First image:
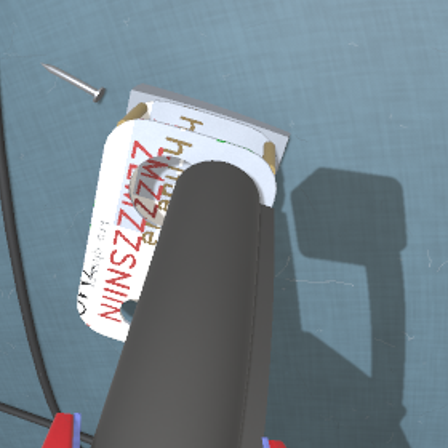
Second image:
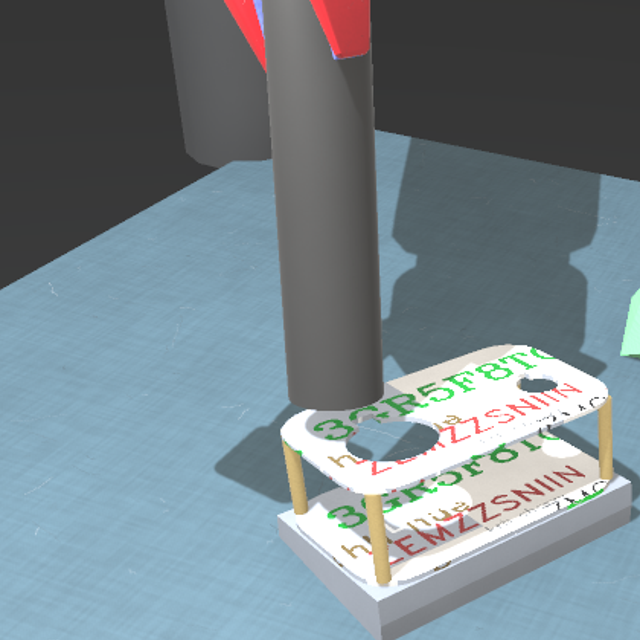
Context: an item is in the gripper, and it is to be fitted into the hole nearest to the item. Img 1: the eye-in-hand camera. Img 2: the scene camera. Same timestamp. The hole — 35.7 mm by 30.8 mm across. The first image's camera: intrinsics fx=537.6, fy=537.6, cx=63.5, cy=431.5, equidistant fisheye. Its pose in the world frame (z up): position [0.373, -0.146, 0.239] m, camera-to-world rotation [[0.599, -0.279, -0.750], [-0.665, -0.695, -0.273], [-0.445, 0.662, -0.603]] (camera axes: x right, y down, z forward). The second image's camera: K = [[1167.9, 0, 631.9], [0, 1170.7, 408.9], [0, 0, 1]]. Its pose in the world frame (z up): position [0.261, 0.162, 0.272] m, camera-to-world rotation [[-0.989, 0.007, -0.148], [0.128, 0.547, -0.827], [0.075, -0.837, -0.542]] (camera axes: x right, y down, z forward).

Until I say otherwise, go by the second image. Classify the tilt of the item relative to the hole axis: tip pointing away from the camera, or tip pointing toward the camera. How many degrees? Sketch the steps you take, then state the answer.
If it were straight, the item would be seen about 64° from end-on
It's seen about 70° from end-on
Its tail end leans 70 - 64 = 6° away from the camera, so its tip points toward the camera
Final answer: toward, 6°
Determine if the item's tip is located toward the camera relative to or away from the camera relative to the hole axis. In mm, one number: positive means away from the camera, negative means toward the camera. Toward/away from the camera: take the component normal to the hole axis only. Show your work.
The second image: tip at (336, 394), hole at (392, 438)
The first image: tip at (216, 199), hole at (168, 193)
Let g be the gap along the axis, d the offset away from the second image's camera, and s the offset to the right in the second image
s ≈ -16.1 mm
In the second image it looks 16.5 mm out along the axis: 0.88 g + 0.47 d + 0.01 s = 16.5
In the first image it looks 15.8 mm across the axis (right is positive): 0.96 d - 0.29 s = 15.8
Solving: g = 12.7 mm, d = 11.6 mm
Final answer: 11.6
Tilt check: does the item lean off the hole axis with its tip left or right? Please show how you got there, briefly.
Tip at (336, 394)
50 mm back along its center line: (328, 244)
If it were straight, that would be at (316, 249)
The difference has a component of 13.1 px right
At about 3.31 px/mm, that's 13.1 / 3.31 = 4.0 mm
Its tail end leans asin(4.0 / 50) = 5° that way, so its tip points left
Final answer: left
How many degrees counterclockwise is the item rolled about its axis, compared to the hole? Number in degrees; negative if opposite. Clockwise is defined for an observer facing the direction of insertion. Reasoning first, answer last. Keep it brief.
Across its tip, its midline runs from (293, 403) to (377, 385)
Matched to the hole, that would run from (293, 403) to (377, 385)
So it's rolled about 0°
Final answer: 0
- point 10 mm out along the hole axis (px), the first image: (163, 203)
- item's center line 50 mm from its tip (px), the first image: (200, 284)
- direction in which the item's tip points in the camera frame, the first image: [0.29, -0.79, 0.54]
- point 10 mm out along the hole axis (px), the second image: (389, 411)
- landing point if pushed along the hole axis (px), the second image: (341, 428)
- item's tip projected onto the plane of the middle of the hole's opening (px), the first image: (219, 187)
